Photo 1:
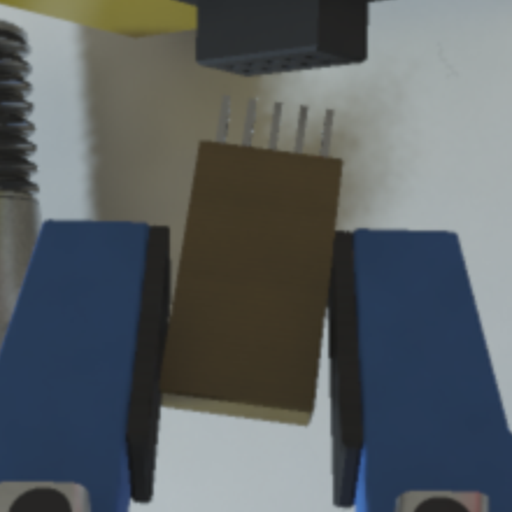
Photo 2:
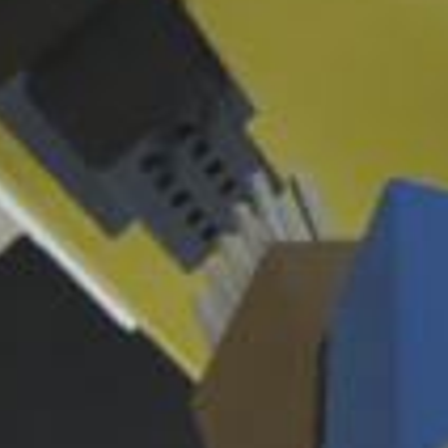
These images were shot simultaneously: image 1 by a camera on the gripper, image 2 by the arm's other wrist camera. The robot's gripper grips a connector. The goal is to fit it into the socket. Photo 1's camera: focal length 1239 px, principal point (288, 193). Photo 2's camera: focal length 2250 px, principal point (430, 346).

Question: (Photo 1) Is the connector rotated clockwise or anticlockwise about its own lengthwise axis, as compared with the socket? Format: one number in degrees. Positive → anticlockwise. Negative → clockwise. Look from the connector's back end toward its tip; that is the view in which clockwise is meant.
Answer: -41

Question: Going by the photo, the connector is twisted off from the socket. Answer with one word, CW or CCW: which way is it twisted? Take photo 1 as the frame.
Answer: CW

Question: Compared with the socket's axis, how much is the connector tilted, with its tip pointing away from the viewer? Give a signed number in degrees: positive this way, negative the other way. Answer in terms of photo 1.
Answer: 18

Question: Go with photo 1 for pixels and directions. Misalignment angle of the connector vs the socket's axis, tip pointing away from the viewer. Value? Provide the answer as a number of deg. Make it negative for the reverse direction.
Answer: 18
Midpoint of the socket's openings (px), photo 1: (279, 64)
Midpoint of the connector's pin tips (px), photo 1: (277, 109)
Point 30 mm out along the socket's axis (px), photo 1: (269, 370)
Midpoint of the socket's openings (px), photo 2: (198, 183)
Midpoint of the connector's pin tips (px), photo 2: (245, 237)
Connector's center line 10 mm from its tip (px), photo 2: (302, 382)
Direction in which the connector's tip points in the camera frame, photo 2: [-0.34, -0.79, 0.51]
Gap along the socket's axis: 5 mm
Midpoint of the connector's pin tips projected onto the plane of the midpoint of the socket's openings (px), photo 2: (197, 184)
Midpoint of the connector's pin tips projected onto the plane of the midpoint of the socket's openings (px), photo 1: (279, 64)

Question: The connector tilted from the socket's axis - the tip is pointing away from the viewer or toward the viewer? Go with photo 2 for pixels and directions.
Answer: Away

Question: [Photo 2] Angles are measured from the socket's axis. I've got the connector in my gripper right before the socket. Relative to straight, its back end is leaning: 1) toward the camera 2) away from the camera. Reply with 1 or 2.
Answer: 1
